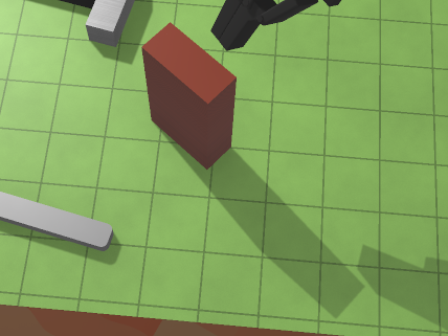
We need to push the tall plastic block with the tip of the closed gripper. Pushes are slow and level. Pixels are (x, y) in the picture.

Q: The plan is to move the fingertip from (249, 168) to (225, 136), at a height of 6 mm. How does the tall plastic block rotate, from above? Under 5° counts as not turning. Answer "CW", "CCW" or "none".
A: CCW
